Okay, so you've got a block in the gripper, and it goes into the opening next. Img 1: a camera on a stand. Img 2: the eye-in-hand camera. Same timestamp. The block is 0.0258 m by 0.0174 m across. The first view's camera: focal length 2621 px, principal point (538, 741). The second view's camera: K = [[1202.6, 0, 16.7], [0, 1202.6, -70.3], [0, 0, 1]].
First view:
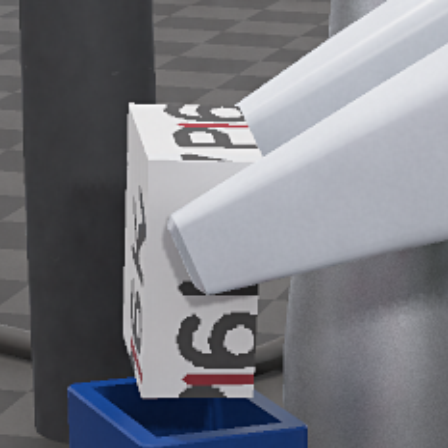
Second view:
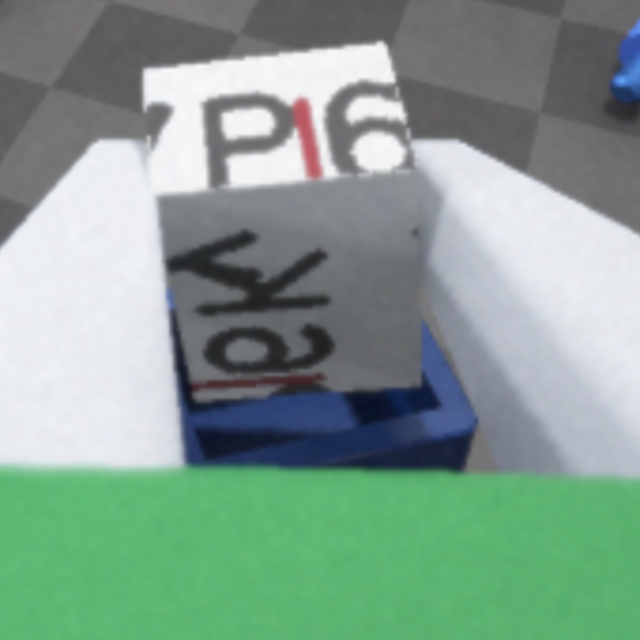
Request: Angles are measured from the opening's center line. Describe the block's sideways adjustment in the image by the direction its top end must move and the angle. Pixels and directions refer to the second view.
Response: Right, 7°
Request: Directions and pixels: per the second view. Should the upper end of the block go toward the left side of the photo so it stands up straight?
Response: No
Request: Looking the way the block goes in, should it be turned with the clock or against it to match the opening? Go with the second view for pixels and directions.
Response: Against it
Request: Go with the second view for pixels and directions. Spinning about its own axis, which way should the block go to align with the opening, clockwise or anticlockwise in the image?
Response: It should go anticlockwise.
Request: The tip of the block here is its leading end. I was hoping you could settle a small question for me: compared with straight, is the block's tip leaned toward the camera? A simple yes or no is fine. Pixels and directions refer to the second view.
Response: No
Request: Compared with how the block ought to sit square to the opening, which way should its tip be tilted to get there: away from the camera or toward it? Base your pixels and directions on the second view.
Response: Toward it
